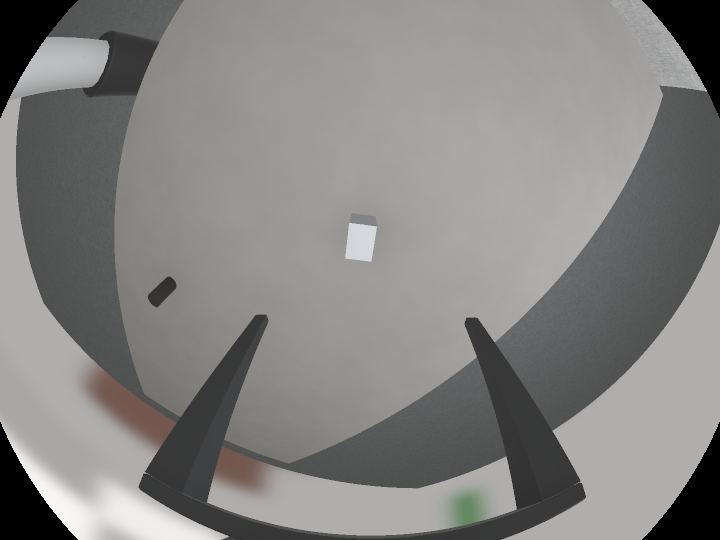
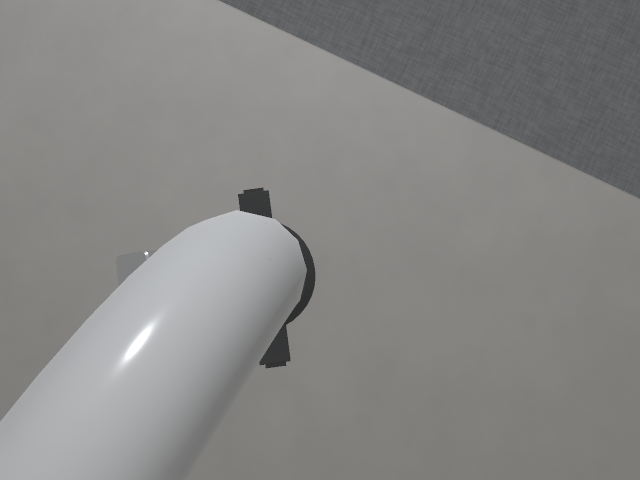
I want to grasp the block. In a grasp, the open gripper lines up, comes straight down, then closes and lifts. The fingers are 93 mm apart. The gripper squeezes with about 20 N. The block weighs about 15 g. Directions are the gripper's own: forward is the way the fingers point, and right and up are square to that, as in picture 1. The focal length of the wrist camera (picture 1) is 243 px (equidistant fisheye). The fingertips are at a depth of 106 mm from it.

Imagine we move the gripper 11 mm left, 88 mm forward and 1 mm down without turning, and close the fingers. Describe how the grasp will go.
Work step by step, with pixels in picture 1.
Open fingertips: (293, 243) and (413, 244)
Their height above the table: 30 mm
Way in: clear.
Between the pads: nothing. They close 5 mm short of it.
Answer: The fingers miss it, and close on air.

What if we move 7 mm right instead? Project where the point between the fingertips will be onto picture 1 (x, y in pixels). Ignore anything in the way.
(382, 322)

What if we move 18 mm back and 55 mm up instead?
(367, 210)

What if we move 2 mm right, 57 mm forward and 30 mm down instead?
(370, 299)

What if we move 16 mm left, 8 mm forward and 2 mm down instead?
(334, 313)
